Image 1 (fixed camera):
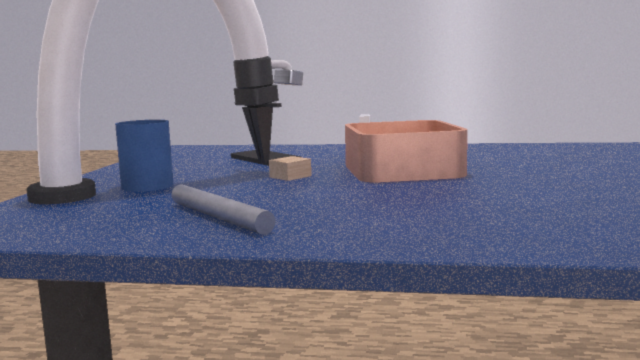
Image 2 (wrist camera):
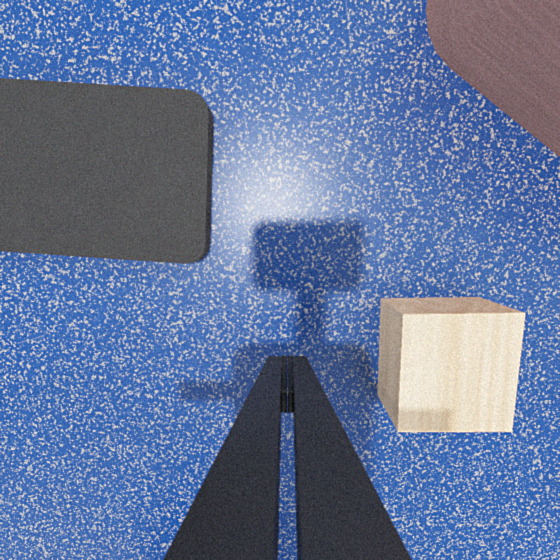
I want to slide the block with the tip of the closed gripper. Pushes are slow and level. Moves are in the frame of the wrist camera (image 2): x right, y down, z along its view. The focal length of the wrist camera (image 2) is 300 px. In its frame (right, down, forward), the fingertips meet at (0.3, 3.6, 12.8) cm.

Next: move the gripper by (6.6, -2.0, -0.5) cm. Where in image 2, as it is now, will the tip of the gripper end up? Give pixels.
(447, 319)

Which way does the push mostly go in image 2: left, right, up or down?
right

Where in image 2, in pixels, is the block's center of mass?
(441, 359)

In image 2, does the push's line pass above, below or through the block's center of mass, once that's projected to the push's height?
Above it

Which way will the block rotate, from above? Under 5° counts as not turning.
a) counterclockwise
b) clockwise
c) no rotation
b

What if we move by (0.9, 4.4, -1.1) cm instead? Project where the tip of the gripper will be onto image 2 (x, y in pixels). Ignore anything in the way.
(309, 485)

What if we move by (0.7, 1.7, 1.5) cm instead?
(302, 391)
